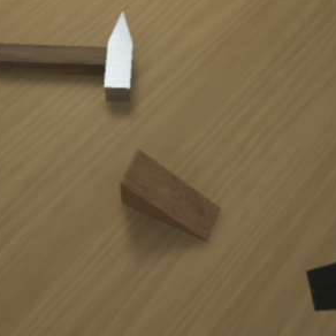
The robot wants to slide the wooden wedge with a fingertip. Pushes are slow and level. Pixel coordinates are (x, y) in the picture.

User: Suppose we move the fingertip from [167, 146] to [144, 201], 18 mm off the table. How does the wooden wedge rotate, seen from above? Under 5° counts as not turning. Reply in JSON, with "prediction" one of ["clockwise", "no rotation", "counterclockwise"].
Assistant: {"prediction": "counterclockwise"}
